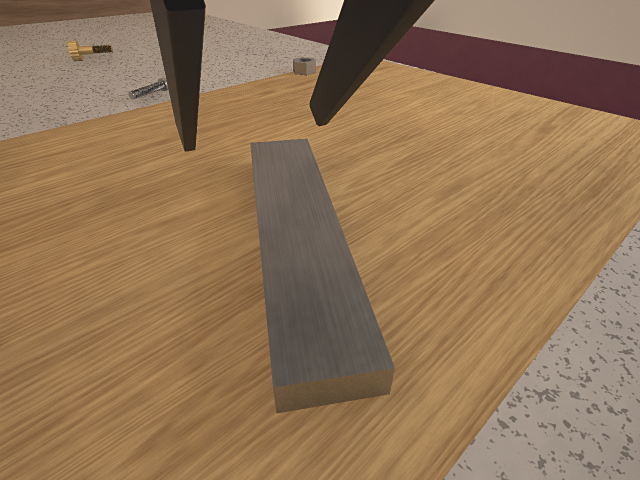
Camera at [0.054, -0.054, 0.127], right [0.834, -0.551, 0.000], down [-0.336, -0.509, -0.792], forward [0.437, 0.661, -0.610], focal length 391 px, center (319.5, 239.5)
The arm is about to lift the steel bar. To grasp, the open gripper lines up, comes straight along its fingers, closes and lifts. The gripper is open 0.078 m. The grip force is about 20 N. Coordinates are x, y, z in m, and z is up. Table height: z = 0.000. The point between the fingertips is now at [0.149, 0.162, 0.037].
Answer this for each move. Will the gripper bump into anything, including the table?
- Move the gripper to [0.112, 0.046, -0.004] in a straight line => Yes.
